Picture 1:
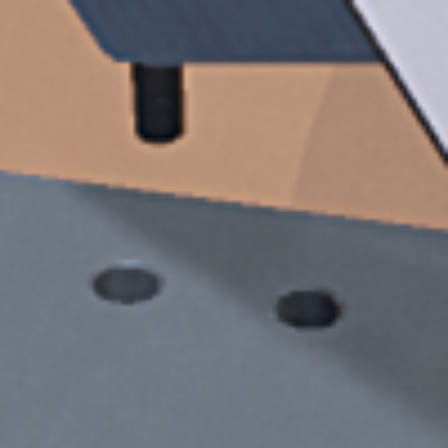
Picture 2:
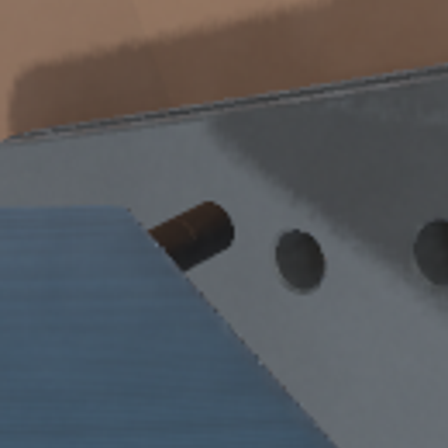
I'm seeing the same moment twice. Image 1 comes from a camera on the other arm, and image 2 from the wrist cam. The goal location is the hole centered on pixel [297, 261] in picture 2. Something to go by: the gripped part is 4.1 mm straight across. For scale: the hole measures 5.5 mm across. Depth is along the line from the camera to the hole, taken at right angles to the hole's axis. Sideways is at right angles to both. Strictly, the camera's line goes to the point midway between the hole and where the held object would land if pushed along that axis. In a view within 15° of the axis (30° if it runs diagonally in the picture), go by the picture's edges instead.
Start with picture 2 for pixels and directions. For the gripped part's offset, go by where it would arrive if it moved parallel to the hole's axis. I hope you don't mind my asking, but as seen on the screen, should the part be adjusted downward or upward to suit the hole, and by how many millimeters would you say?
Downward, 5.3 mm
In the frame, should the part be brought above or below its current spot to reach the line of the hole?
Below
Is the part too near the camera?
Yes
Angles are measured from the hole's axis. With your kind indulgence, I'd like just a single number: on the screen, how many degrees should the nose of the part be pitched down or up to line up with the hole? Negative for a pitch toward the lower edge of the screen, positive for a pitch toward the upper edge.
-6°
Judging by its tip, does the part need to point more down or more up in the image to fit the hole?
down
